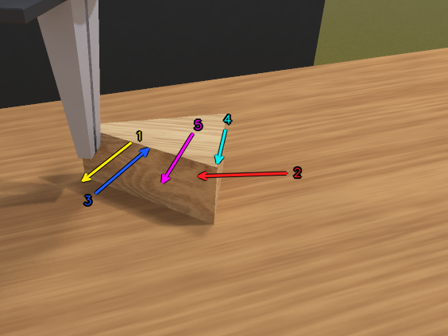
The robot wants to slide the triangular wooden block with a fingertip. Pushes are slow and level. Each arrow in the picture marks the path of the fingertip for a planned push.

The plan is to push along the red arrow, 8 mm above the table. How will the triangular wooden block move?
It slides along with almost no turn.
